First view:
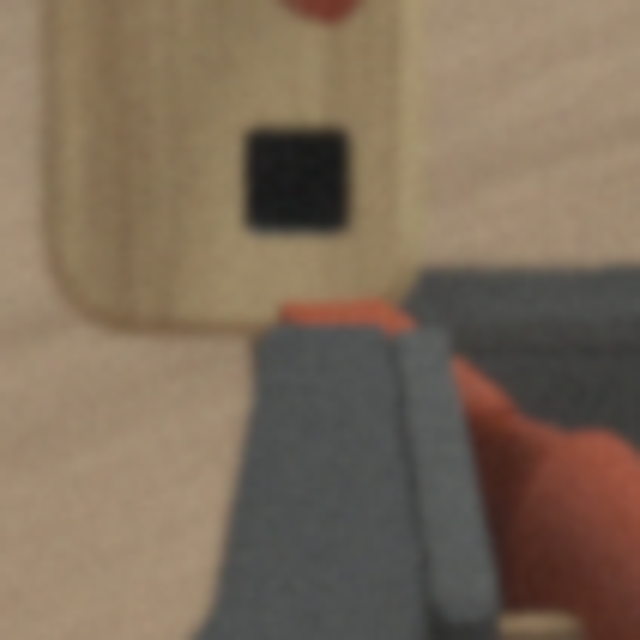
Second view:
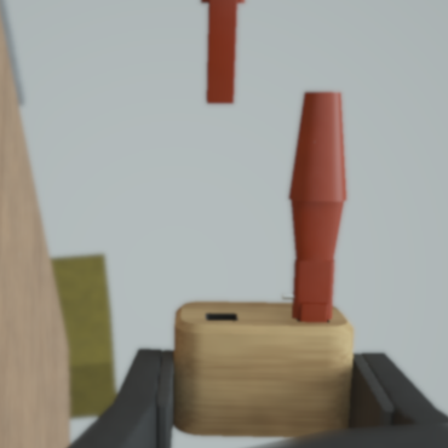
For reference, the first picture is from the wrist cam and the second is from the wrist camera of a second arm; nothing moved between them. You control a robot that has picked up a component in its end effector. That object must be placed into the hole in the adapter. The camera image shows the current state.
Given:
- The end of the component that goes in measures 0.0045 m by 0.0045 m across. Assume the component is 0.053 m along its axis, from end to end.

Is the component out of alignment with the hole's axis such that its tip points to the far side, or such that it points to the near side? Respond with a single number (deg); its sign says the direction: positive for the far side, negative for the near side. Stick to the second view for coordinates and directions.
11
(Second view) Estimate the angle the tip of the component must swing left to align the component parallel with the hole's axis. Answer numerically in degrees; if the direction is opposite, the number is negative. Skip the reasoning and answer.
0
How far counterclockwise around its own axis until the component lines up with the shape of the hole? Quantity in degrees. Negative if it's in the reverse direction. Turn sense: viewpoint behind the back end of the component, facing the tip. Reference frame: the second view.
0
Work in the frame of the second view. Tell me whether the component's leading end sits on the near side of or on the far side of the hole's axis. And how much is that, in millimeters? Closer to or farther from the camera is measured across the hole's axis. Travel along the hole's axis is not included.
0.1 mm to the near side
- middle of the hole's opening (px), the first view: [297, 181]
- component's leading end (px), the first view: [330, 355]
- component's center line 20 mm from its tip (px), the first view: [460, 471]
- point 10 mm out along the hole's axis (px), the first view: [304, 215]
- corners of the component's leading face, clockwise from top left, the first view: [276, 302], [384, 297], [384, 407], [277, 412]
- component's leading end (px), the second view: [219, 102]
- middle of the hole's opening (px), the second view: [221, 316]
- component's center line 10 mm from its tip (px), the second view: [221, 37]
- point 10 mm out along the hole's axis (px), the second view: [222, 259]
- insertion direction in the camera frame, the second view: [-0.01, 0.98, 0.20]
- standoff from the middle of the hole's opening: 36.1 mm
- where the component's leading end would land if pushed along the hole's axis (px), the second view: [215, 316]
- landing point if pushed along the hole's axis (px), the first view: [298, 202]
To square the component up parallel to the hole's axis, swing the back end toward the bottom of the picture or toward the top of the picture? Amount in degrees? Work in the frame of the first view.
0°
